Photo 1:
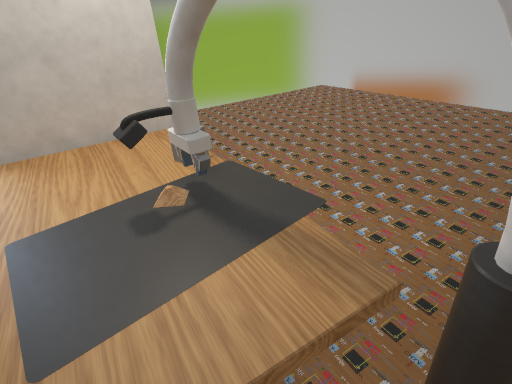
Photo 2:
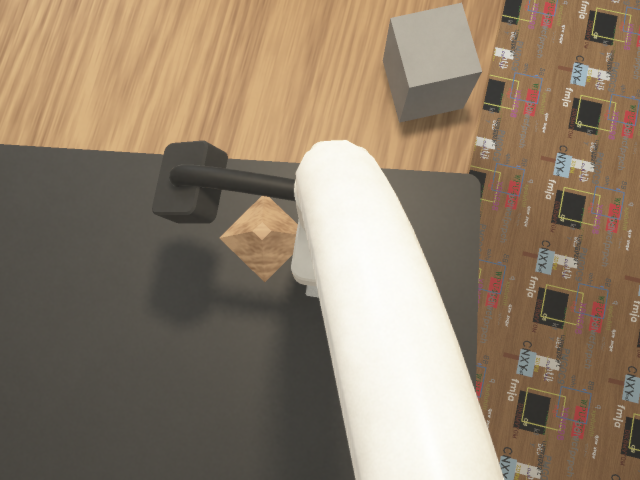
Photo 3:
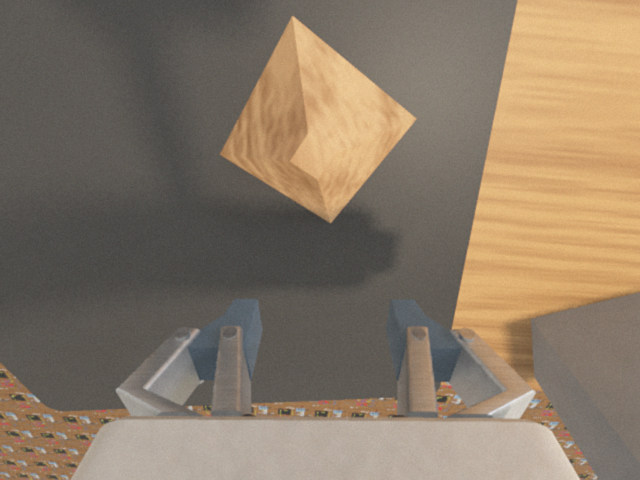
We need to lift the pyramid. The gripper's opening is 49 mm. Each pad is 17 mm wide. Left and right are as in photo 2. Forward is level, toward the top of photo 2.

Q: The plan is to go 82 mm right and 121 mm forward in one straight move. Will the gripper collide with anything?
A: Yes
